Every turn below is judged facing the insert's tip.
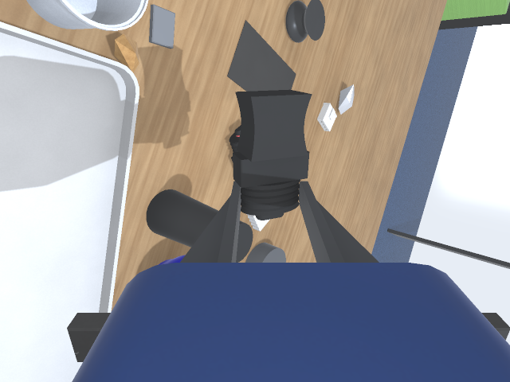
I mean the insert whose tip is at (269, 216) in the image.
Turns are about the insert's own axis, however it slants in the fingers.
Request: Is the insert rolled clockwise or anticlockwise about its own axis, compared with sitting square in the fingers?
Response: clockwise

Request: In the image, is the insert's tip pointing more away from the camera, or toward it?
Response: away

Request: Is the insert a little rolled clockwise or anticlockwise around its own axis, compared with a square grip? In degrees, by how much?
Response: 20.8° clockwise
